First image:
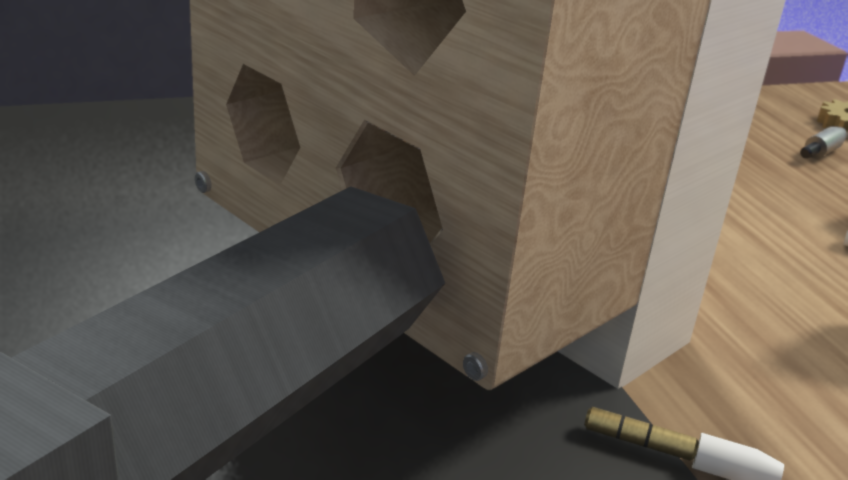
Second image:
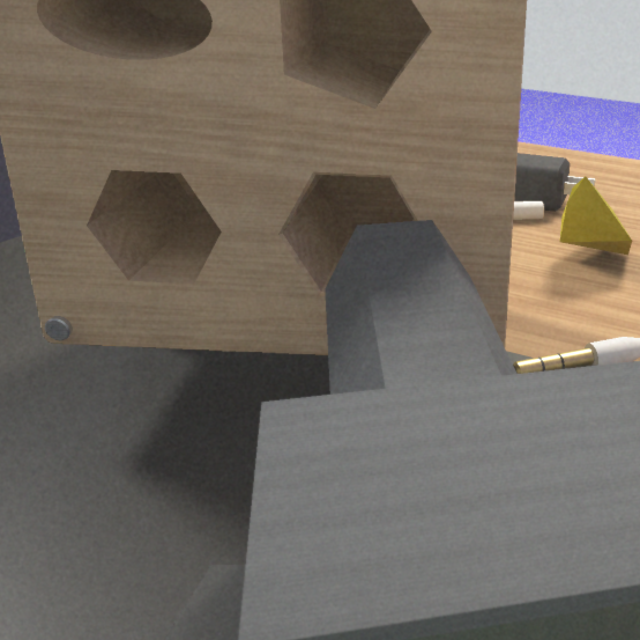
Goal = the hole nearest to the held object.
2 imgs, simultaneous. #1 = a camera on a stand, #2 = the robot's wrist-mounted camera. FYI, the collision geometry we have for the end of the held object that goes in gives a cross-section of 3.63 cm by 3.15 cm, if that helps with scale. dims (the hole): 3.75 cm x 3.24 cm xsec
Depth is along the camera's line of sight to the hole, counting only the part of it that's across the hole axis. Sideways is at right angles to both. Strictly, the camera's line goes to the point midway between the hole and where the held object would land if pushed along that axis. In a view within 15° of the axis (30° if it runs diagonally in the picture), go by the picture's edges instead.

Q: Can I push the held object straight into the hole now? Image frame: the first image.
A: Not yet. Swing the held object's back end 6 degrees toward the top of the picture and 10 degrees away from the viewer, pivoting on its leading end. Turn it 3 degrees clockwise, as seen from its back end. Shift the held object 13.1 mm toward the top of the picture and 6.2 mm away from the viewer. Then guide it straight in.
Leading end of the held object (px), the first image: (380, 258)
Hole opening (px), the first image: (386, 197)
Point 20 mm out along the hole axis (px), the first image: (322, 220)
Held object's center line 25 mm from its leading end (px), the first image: (310, 301)
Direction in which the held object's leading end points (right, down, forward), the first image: [0.56, -0.36, 0.75]
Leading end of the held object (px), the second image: (398, 282)
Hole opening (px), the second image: (354, 237)
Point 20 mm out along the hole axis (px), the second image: (341, 266)
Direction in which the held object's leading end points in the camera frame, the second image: [-0.20, -0.41, 0.89]
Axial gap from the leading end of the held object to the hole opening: 13.1 mm
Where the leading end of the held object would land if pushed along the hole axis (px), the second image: (403, 263)
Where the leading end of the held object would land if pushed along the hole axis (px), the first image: (420, 241)
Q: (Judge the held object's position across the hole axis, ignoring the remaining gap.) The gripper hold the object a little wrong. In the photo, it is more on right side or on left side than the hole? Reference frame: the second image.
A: Right side
